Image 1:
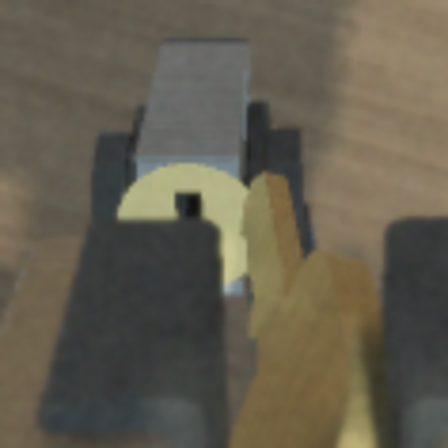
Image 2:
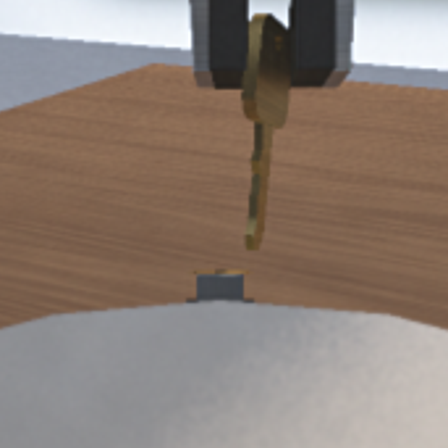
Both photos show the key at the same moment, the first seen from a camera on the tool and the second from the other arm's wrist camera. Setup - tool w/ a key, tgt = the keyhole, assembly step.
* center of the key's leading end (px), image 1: [258, 195]
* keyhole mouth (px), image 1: [190, 229]
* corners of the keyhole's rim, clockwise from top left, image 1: [174, 191], [201, 191], [205, 265], [178, 265]
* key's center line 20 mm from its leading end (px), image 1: [277, 317]
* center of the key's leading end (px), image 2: [252, 250]
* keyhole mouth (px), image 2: [220, 272]
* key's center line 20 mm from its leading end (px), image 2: [261, 151]
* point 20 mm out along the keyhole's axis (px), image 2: [220, 169]
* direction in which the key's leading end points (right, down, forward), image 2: [-0.10, 1.00, -0.03]
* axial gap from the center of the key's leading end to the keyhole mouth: 4 mm
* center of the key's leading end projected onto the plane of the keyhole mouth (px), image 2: [252, 270]
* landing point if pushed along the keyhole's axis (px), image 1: [260, 173]
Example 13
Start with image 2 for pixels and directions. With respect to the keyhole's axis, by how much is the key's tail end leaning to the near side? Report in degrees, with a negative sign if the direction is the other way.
-2
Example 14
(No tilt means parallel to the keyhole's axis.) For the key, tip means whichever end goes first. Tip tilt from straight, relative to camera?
2° toward the camera.
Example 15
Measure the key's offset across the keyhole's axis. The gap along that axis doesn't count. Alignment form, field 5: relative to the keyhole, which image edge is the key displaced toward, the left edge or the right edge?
Right edge
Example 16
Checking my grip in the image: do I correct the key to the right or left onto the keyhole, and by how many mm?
Left, 6 mm
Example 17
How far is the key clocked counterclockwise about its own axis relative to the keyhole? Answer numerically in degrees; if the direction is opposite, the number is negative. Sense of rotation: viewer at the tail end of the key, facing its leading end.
-20
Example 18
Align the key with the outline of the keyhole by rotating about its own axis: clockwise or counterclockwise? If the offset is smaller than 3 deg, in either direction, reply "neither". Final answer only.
counterclockwise
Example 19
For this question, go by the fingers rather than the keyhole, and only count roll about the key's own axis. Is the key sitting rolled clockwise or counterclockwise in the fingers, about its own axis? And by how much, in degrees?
clockwise, 20 deg
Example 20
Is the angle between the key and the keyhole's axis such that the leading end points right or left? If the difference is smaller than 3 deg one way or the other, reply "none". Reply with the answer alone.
left
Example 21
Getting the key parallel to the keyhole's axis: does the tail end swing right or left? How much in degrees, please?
left, 5 deg
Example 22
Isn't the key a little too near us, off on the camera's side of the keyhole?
No
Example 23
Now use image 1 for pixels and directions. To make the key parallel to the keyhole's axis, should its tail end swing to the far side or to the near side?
far side
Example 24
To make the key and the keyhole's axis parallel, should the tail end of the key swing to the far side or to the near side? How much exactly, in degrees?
far side, 2 deg
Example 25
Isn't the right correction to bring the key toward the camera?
No
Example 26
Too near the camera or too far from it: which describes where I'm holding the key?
Too near the camera.
